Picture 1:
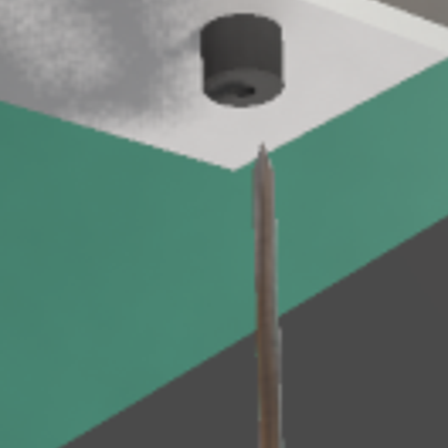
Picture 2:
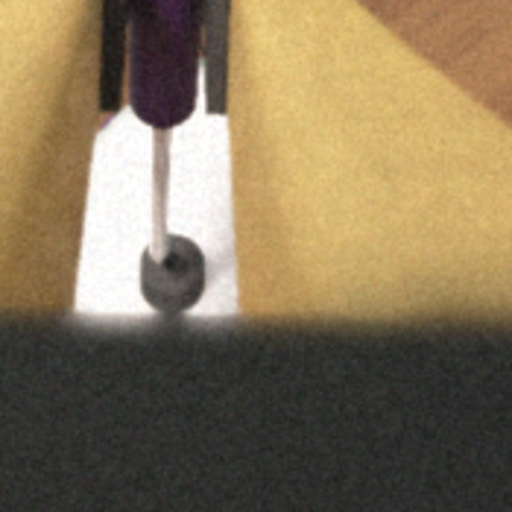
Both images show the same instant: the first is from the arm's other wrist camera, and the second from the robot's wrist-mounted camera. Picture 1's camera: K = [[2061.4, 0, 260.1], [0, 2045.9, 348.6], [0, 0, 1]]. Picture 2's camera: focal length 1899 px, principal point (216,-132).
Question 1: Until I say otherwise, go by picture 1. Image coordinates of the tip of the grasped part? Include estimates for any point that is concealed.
(262,144)
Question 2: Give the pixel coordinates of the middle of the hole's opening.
(243,91)
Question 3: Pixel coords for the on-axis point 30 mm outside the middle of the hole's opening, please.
(253,377)
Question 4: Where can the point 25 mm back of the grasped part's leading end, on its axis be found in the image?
(269,387)
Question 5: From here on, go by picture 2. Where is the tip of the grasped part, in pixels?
(158,262)
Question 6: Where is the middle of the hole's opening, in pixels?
(172,261)
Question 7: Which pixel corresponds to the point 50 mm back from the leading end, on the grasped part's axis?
(164,48)
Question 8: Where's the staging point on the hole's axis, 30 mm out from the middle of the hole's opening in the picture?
(175,138)
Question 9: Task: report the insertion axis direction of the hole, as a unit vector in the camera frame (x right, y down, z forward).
[-0.03, 0.62, 0.79]
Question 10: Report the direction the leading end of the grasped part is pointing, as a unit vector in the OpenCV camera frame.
[-0.04, 0.58, 0.81]
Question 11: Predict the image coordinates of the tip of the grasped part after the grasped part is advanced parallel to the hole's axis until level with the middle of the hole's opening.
(157,290)
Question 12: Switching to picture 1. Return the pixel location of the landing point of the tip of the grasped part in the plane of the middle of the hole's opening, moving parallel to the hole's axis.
(259,72)
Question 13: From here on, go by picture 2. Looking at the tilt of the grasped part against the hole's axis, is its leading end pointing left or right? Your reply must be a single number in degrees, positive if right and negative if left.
0
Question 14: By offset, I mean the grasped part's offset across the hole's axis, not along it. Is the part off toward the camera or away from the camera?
toward the camera
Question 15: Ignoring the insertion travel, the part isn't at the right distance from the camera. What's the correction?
Move it farther from the camera.
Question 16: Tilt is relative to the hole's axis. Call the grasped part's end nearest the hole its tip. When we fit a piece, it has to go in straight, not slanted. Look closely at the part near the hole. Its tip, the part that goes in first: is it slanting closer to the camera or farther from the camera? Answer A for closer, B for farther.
B
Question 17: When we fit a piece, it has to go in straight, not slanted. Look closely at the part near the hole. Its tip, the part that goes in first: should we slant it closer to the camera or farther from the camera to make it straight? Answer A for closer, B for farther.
A
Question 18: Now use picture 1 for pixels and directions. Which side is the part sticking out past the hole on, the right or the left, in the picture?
right
